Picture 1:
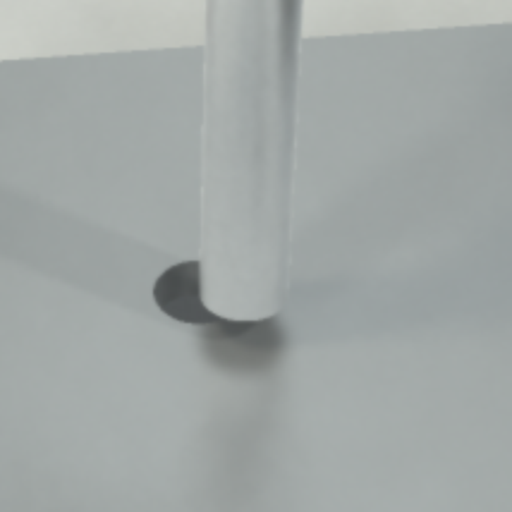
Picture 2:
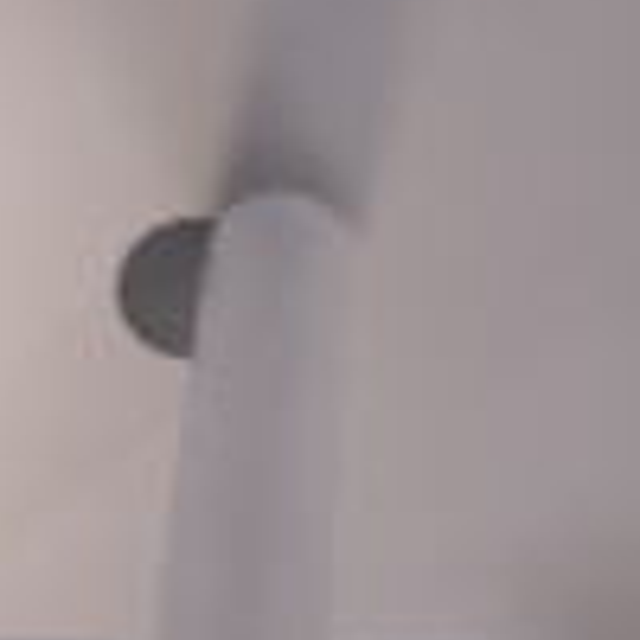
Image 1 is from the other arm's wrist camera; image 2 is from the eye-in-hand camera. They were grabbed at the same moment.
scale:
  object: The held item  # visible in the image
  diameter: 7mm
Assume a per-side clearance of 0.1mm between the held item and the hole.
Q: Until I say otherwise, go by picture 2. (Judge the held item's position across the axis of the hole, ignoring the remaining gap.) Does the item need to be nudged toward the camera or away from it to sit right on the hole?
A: Away from it

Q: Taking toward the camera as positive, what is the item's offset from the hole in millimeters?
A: 2 mm

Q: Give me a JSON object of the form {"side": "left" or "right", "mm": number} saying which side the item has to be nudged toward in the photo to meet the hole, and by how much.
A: {"side": "left", "mm": 4}

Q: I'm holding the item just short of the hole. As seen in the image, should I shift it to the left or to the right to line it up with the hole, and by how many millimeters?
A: To the left, 4 mm

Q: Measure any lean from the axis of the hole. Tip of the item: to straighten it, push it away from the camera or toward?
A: Toward

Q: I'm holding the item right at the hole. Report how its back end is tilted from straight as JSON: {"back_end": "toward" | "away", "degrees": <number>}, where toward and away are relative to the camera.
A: {"back_end": "toward", "degrees": 3.5}
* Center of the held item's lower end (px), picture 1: (243, 293)
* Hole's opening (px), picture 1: (198, 291)
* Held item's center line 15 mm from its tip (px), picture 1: (249, 137)
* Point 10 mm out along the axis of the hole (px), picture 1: (199, 201)
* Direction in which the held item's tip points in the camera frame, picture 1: [0.05, 0.77, 0.64]
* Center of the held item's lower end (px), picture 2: (281, 265)
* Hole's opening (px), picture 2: (193, 289)
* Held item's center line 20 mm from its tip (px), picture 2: (265, 438)
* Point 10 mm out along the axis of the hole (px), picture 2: (206, 381)
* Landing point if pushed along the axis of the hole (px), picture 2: (277, 241)
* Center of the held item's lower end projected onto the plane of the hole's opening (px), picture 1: (243, 316)
